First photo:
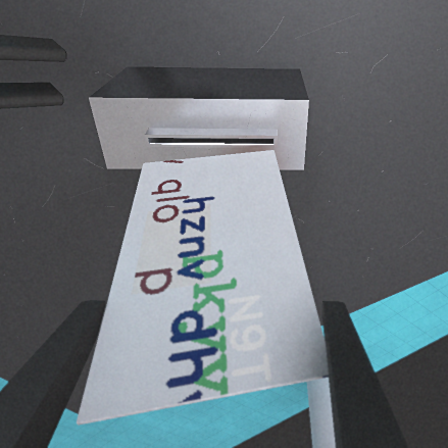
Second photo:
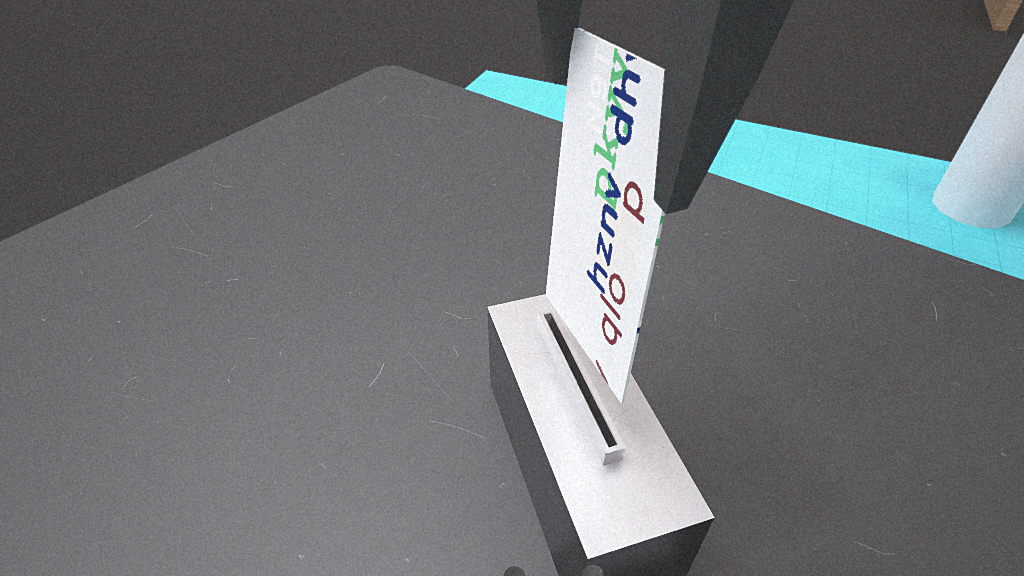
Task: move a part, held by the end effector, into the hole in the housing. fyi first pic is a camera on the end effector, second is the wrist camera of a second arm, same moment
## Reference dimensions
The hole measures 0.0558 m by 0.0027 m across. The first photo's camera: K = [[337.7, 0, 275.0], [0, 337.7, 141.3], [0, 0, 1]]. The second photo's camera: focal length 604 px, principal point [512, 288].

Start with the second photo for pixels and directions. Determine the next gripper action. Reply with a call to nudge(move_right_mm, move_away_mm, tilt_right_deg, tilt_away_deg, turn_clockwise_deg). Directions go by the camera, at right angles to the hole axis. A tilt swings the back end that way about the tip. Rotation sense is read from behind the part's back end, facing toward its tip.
nudge(0.0, -1.3, -1, -10, 2)
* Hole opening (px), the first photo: [211, 141]
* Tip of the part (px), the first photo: [210, 156]
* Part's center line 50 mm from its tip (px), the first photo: [210, 257]
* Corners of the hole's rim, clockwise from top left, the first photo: [148, 138], [273, 139], [273, 144], [149, 143]
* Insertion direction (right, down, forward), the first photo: [-0.02, -0.48, 0.88]
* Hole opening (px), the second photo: [577, 372]
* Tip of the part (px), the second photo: [580, 343]
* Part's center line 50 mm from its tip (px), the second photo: [602, 194]
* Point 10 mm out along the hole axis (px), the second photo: [579, 352]
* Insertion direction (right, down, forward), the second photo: [0.00, 0.73, 0.68]
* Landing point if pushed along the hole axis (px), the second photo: [577, 369]
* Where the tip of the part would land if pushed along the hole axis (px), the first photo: [214, 142]

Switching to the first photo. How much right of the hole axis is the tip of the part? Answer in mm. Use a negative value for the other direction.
1

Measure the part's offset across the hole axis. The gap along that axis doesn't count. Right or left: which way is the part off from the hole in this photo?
It's off to the right.

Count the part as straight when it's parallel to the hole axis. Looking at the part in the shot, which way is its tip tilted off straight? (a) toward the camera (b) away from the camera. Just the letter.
a

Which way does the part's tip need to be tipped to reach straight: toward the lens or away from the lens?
Away from the lens, by 3.0°.
